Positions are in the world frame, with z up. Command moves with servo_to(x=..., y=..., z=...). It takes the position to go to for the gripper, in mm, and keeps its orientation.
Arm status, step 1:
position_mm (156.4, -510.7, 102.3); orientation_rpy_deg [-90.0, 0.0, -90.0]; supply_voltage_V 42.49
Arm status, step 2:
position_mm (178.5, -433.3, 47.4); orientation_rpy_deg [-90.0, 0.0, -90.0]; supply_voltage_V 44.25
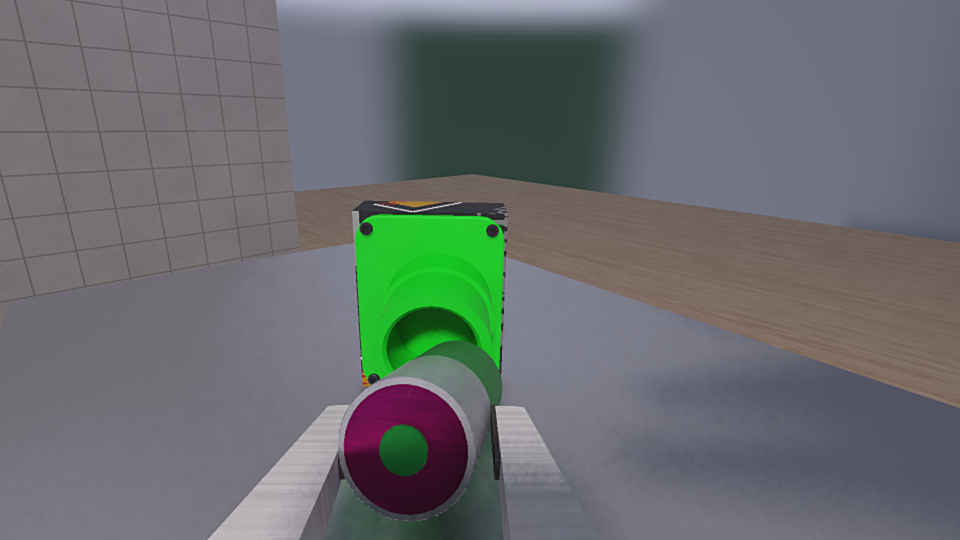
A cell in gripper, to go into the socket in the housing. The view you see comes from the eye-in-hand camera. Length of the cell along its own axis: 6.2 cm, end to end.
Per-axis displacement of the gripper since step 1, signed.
(22.1, 77.4, -54.9)
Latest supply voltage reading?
44.25 V
